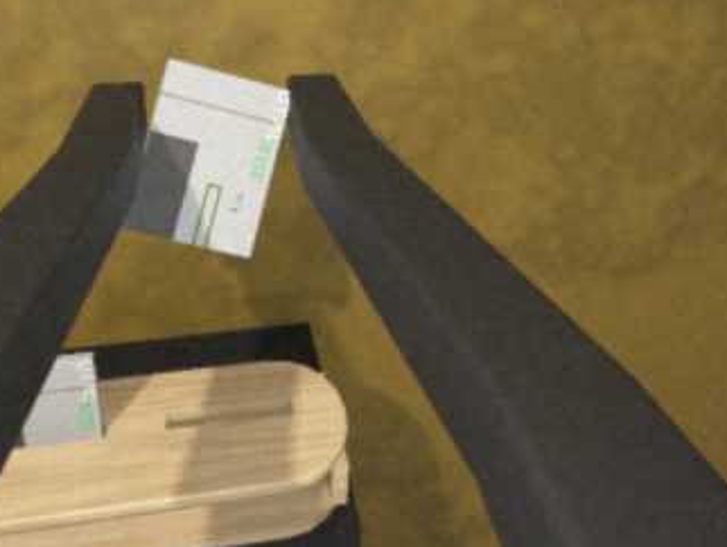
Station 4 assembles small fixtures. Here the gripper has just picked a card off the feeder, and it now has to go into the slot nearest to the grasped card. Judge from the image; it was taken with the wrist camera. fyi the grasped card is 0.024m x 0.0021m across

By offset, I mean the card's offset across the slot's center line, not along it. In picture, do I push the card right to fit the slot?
Yes
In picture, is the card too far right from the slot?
No
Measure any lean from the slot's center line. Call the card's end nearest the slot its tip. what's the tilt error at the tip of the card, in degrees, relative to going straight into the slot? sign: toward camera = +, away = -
+26°
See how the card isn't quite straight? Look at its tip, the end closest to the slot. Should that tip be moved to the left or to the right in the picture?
Right
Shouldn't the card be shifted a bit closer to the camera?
Yes
